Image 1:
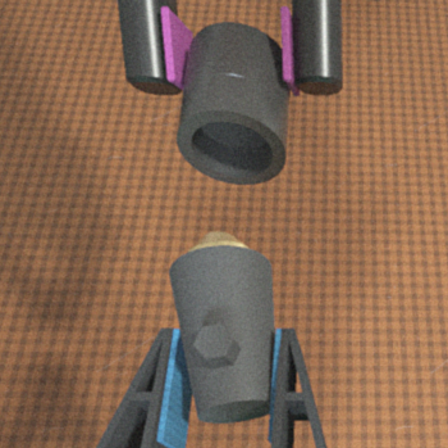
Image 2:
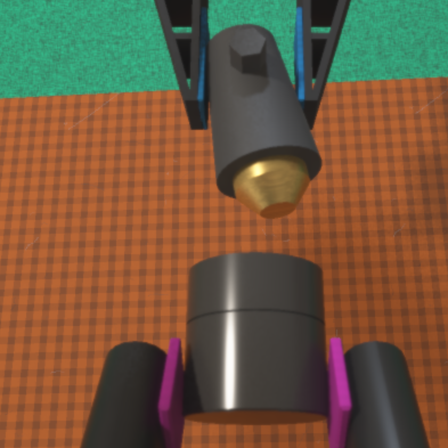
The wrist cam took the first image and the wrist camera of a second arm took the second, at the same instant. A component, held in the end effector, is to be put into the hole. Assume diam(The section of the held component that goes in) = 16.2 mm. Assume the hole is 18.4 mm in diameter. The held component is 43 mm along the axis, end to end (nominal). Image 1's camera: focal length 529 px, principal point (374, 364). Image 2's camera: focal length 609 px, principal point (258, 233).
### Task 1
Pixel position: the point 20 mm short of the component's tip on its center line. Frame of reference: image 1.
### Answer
(227, 316)
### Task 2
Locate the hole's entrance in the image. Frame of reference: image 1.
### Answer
(232, 151)
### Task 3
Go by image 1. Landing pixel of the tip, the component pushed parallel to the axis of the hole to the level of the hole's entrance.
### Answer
(224, 178)
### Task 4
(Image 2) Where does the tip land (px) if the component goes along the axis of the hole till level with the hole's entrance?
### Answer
(279, 291)
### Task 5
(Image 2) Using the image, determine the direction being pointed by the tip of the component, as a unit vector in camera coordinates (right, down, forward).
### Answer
[0.20, 0.91, -0.38]
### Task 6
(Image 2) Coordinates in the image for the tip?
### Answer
(277, 210)
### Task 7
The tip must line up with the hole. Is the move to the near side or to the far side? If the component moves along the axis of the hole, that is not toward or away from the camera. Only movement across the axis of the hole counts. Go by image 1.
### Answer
Near side
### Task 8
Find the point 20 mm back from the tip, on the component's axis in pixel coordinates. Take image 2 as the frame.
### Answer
(259, 130)
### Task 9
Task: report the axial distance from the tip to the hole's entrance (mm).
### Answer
17.6
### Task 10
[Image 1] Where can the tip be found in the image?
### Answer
(217, 240)
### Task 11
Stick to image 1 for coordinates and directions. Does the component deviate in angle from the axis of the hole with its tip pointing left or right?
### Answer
Left
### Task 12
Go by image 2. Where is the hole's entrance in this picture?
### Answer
(255, 275)
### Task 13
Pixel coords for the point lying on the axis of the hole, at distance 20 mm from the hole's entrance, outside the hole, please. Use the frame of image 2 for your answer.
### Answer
(256, 178)
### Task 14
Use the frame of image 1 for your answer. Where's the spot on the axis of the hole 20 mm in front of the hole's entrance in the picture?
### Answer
(224, 226)
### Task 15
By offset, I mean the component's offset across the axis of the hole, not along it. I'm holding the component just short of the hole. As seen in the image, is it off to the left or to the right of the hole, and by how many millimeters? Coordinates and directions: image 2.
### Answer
To the right, 4.4 mm
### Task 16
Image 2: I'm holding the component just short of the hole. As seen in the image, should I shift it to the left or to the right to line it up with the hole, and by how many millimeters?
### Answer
To the left, 4.4 mm
